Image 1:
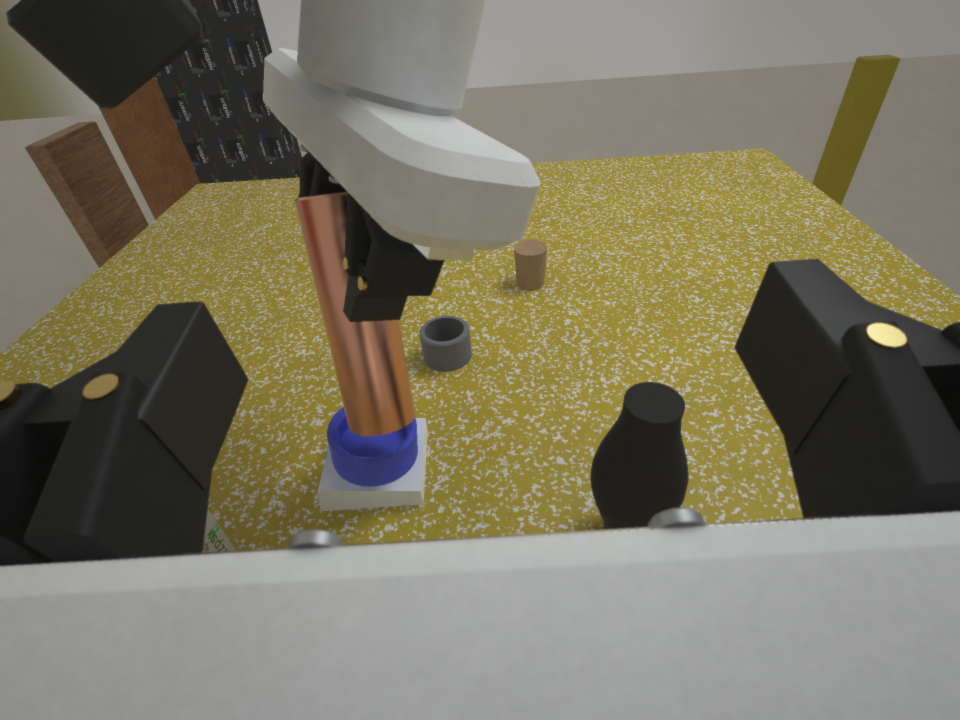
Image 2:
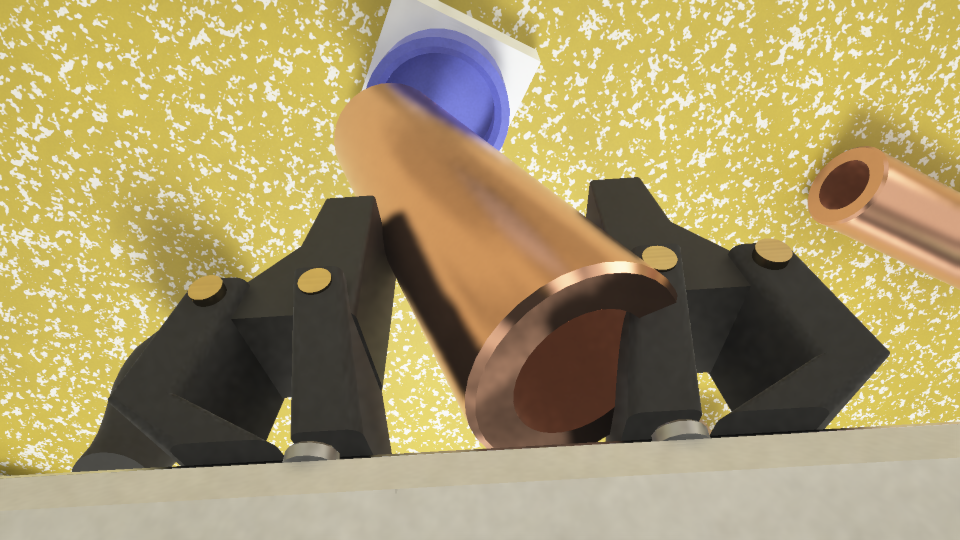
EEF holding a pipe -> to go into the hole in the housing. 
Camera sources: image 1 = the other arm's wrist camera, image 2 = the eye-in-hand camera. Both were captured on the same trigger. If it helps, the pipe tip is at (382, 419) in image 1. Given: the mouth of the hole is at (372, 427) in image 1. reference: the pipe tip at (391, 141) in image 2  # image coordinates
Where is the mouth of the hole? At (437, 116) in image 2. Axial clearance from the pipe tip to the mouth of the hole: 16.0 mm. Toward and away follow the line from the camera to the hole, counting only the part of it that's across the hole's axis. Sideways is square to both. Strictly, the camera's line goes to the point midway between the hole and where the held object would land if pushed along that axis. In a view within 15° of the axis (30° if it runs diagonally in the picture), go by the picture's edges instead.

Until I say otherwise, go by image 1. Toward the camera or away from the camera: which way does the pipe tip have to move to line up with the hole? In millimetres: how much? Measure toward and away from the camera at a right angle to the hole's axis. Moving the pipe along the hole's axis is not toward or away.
away, 10.8 mm

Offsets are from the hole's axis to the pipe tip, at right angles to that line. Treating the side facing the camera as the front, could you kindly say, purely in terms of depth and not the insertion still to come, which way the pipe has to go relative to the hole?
Toward the back

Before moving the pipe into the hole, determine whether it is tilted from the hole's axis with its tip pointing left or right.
right

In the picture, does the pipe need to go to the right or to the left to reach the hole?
It needs to go to the left.

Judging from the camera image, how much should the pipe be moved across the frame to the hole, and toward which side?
5.1 mm toward the left

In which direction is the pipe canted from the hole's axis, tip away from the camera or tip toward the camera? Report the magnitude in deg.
toward, 21°

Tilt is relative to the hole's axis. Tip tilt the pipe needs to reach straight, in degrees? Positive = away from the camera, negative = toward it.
+21°
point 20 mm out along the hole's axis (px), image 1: (368, 398)
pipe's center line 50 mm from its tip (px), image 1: (360, 314)
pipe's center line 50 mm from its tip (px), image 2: (451, 214)
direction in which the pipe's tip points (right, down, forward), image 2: [-0.37, -0.49, 0.79]
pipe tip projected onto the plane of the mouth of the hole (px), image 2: (398, 124)
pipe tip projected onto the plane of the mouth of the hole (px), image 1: (384, 442)
